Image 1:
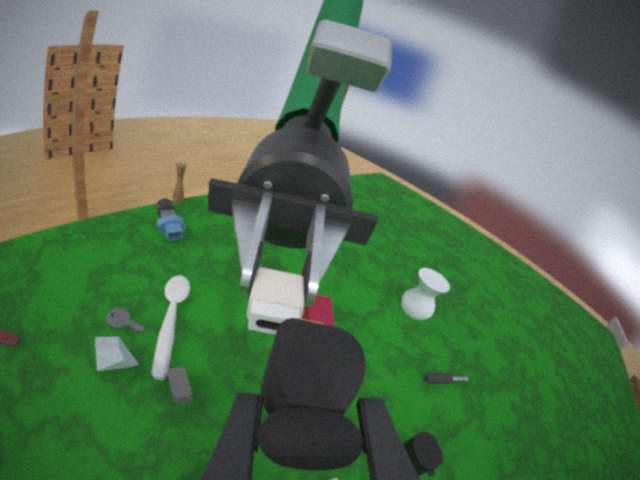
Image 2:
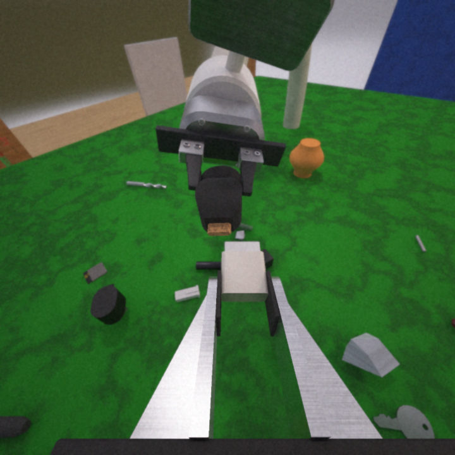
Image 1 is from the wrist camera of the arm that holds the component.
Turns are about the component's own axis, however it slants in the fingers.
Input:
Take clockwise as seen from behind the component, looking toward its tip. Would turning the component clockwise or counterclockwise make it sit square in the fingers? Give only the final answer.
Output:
counterclockwise
